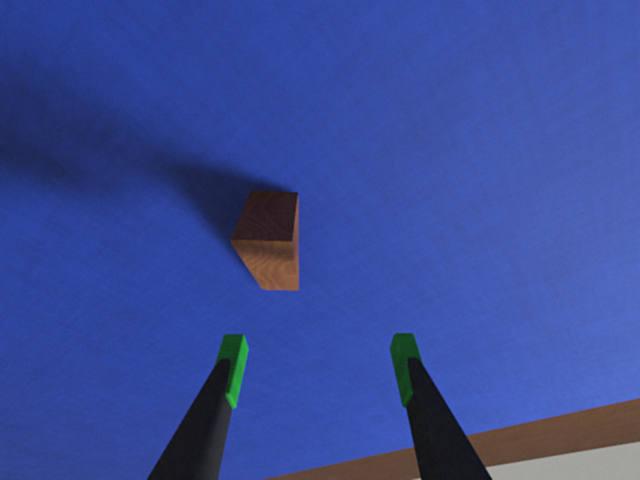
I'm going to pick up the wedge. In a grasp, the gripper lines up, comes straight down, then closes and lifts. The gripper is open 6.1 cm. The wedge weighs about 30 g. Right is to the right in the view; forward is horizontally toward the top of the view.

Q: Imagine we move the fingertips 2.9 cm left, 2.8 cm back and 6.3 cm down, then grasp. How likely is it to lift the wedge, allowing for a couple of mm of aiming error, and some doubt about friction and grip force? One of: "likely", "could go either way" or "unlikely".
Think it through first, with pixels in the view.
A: Open fingertips: (230, 278) and (321, 278)
Their height above the table: 1.0 cm
Way in: clear.
The fingers overlap it by 0.6 cm from their tips.
Width at the pads: 2.6 cm
Once gripped, the pads press on it about 5° from head-on.
Weight: about 30 g
Center of mass: (274, 247), 3.2 cm horizontally from the middle of where it's gripped
The pads can hold that.
Answer: likely

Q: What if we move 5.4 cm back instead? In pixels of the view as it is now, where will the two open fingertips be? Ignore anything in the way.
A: (263, 396) and (375, 396)

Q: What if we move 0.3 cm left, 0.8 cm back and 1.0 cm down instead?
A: (247, 332) and (377, 332)

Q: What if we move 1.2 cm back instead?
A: (251, 356) and (386, 356)

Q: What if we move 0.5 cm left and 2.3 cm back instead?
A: (243, 369) and (371, 368)

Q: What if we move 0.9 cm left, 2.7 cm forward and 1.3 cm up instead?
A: (196, 331) and (383, 330)
